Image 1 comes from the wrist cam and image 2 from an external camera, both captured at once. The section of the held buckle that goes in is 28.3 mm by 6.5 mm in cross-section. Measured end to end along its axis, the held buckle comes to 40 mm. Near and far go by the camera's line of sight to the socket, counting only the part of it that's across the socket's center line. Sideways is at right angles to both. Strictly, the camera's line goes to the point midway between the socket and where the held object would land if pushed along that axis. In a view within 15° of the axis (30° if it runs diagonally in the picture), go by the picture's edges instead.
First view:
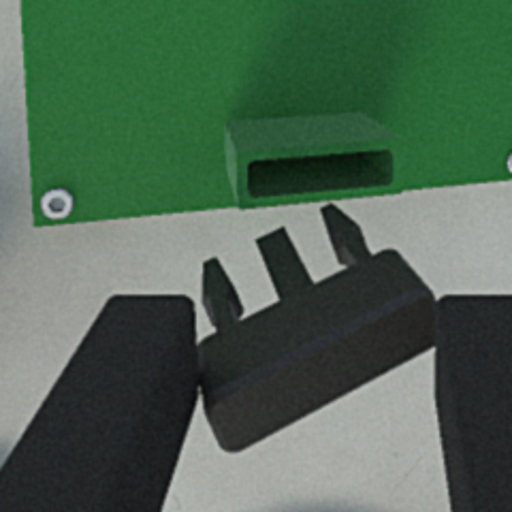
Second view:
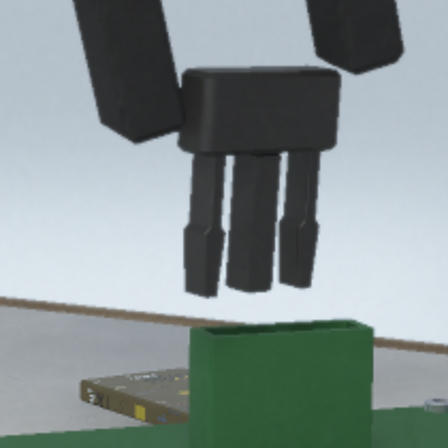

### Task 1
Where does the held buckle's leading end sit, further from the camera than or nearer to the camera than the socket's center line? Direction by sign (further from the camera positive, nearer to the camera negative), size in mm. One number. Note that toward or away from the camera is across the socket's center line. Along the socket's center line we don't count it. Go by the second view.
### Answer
-14

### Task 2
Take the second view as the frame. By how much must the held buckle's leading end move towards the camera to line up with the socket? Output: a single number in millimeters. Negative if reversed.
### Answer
-14

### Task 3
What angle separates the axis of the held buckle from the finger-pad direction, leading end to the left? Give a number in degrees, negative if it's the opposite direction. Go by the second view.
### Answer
18

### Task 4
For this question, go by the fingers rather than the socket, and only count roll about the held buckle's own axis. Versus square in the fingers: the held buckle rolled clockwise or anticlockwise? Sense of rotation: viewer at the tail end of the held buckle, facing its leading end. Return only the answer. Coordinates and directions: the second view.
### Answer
Anticlockwise

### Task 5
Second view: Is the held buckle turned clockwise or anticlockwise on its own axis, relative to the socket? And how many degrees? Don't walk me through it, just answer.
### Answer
Anticlockwise, 19 degrees

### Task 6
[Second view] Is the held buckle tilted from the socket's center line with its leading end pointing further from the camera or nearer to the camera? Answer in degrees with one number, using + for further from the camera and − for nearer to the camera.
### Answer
1

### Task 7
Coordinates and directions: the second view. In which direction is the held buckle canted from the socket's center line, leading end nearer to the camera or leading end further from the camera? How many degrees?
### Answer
Further, 1 degree

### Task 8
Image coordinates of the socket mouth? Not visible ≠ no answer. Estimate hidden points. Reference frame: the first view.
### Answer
(322, 173)

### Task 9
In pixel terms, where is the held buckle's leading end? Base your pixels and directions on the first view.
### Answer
(275, 246)

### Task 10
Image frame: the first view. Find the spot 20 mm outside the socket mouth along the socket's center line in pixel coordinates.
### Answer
(347, 204)

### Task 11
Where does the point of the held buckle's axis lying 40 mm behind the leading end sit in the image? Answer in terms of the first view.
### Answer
(332, 371)

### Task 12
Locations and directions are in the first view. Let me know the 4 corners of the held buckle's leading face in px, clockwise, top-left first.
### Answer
(201, 262), (333, 201), (344, 231), (214, 293)

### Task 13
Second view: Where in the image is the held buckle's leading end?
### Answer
(248, 289)

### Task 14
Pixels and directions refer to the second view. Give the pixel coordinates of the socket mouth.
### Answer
(282, 328)

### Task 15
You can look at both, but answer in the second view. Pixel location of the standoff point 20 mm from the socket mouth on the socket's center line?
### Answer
(283, 222)

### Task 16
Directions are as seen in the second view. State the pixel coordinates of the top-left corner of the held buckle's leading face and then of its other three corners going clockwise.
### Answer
(183, 291), (288, 281), (312, 287), (206, 298)

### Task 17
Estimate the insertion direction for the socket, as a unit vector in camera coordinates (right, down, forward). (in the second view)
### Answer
[-0.01, 0.98, 0.21]

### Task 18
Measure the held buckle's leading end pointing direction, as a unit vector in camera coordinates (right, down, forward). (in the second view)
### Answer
[-0.06, 0.97, 0.23]

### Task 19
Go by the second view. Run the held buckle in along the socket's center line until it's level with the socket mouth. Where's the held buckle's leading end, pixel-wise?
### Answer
(247, 340)

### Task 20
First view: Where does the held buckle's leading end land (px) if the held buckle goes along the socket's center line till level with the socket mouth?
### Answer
(268, 229)
